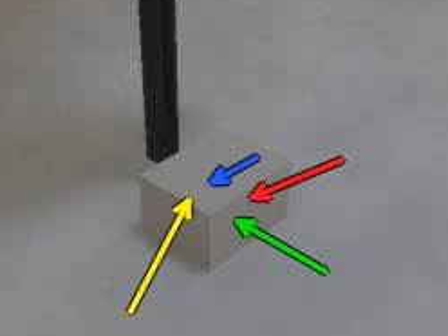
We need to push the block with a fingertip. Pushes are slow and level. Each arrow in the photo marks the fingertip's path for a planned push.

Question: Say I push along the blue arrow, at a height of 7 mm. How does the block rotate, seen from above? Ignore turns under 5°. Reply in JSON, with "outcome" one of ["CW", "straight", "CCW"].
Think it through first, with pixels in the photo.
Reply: The push goes from (256, 157) to (212, 182).
In the photo, it goes mostly left.
The center of mass is at (216, 196). Projected to the push's height, it's at (216, 210).
The push's line passes above the center of mass.
Pushing left, above the center of mass, turns it counterclockwise.
Answer: {"outcome": "CCW"}
